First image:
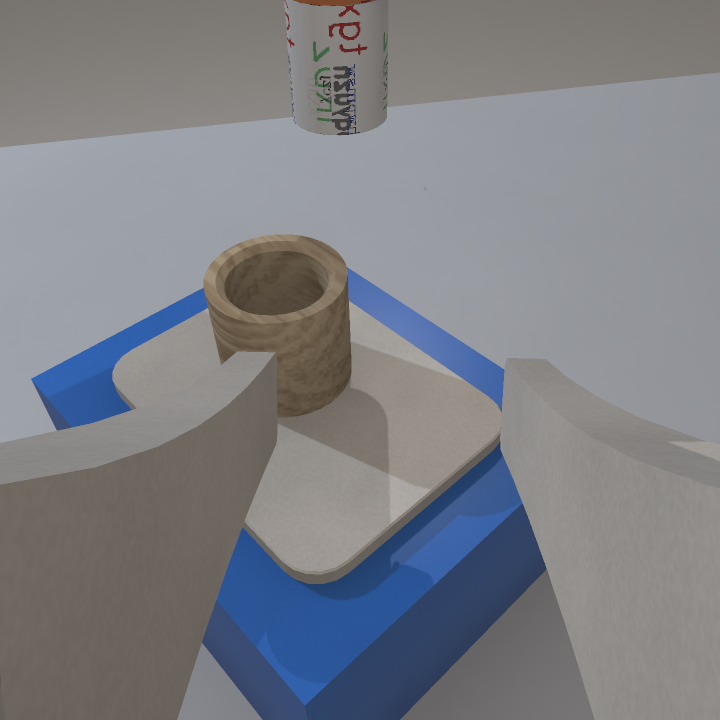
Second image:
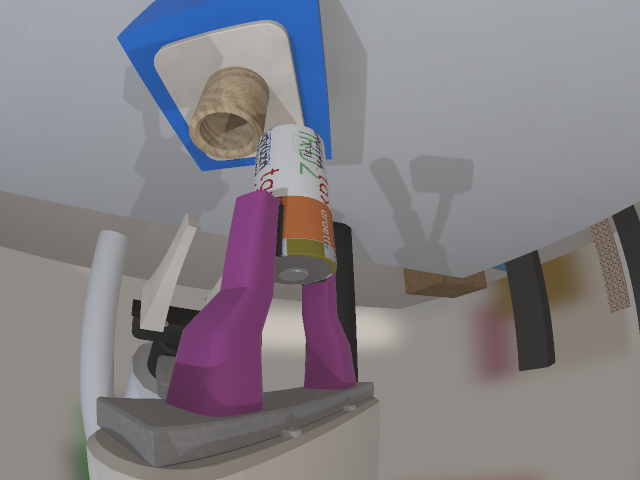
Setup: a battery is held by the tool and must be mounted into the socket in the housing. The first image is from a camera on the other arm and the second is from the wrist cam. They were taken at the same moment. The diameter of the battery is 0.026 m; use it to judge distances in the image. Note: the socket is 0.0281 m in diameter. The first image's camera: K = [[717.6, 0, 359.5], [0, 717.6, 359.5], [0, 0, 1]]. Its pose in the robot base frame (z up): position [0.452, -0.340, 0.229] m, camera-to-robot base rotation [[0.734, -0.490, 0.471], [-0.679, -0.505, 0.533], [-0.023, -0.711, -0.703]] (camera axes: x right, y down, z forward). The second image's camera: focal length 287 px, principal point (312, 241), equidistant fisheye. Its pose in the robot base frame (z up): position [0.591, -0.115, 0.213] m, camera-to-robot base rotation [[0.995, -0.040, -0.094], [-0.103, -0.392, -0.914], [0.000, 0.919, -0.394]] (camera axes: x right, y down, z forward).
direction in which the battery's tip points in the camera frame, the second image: [-0.06, -0.89, 0.44]
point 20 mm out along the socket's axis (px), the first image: (267, 211)
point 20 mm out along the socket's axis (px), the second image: (218, 166)
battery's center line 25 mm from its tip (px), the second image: (291, 201)
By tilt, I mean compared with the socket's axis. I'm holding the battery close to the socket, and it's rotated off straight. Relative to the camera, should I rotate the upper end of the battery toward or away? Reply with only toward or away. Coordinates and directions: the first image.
toward
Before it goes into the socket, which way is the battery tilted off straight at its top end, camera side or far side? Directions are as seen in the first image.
Far side
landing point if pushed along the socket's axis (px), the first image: (343, 201)
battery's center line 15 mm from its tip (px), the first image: (338, 60)
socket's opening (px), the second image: (225, 135)
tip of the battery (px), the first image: (340, 117)
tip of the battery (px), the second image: (290, 148)
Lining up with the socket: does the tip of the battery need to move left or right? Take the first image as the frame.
left
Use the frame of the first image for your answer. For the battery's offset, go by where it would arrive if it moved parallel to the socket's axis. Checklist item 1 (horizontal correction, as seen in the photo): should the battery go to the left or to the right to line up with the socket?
Left
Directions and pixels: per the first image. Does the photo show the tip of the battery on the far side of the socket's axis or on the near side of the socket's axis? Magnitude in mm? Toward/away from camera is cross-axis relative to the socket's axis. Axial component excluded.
far side, 33.8 mm
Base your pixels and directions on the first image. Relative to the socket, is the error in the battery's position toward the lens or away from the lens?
Away from the lens
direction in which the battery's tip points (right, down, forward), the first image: [0.01, 0.76, 0.65]
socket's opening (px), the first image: (275, 275)
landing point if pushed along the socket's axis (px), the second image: (293, 104)
